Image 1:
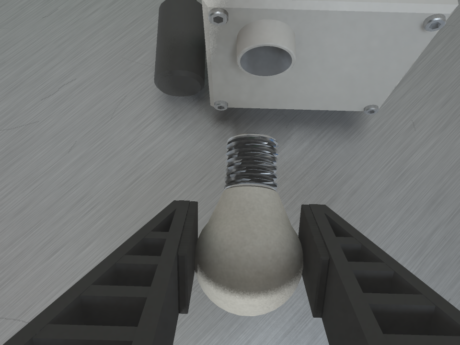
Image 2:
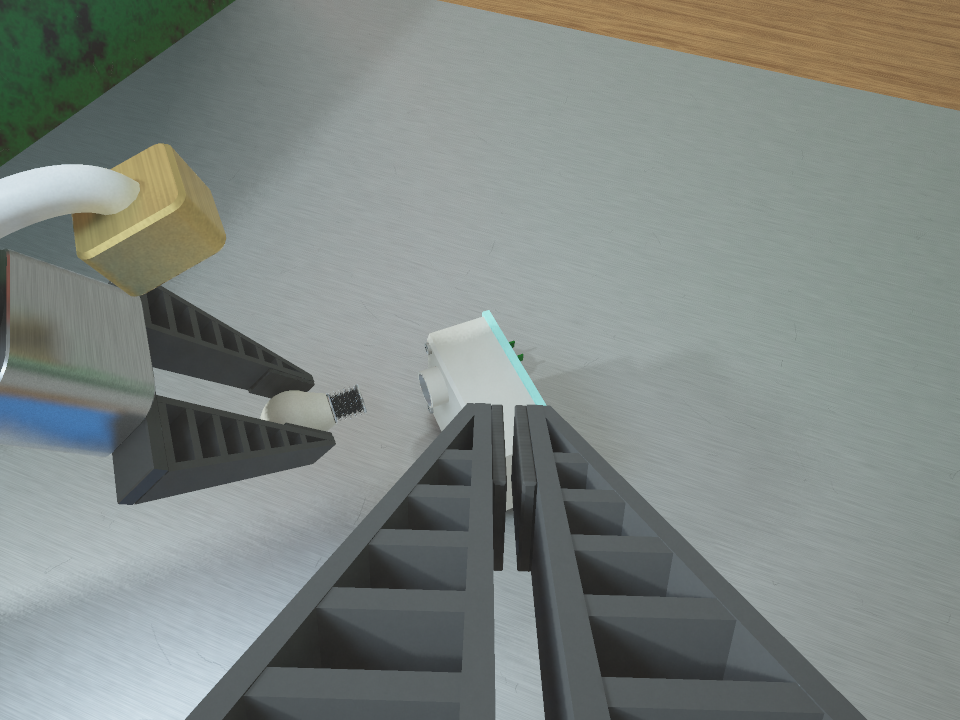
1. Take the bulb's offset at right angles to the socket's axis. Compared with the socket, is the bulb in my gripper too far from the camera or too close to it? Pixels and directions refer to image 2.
It's too close to the camera.
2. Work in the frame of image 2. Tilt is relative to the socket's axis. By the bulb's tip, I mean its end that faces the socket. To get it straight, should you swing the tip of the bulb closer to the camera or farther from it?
farther
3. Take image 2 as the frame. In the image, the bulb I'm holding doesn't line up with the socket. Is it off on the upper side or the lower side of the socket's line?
upper
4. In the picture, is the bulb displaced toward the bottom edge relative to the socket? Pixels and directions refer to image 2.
No
